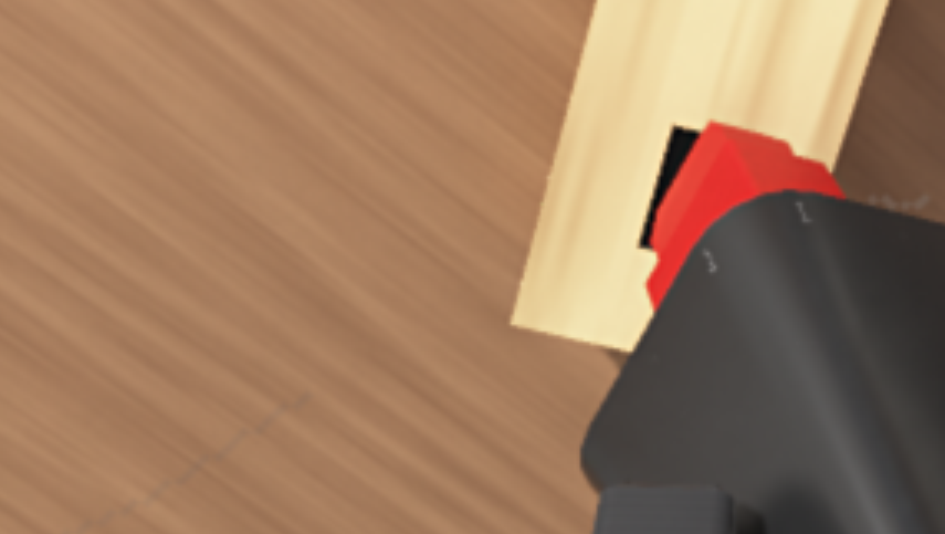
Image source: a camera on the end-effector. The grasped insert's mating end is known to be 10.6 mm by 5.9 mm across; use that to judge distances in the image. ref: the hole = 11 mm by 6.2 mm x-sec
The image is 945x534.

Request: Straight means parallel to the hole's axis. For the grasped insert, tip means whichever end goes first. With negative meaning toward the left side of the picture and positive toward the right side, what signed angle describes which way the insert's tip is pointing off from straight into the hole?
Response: -20°
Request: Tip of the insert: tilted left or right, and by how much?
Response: Left by 20°
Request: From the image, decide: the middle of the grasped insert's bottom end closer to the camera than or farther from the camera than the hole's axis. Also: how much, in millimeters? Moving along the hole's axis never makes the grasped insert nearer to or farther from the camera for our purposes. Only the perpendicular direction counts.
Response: closer, 3.0 mm
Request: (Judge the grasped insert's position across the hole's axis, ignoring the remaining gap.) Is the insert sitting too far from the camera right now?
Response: No
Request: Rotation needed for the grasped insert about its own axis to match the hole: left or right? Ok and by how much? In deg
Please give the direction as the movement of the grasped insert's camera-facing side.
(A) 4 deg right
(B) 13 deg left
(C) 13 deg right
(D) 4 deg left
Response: B
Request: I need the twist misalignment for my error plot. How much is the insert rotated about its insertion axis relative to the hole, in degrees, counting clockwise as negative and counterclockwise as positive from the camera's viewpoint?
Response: -13°
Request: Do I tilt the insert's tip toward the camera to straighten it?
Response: No.
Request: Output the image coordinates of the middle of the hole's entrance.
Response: [695, 196]
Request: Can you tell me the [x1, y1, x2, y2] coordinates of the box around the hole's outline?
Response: [636, 124, 755, 266]
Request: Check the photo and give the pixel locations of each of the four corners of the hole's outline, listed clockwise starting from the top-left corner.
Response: [672, 124], [755, 144], [717, 266], [636, 247]
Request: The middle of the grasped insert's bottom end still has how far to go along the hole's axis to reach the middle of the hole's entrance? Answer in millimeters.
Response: 1.2 mm
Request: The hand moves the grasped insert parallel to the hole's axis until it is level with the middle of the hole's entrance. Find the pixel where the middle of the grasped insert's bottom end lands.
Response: [711, 162]
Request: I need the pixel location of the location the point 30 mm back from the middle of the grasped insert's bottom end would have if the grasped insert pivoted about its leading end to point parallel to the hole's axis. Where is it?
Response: [677, 455]
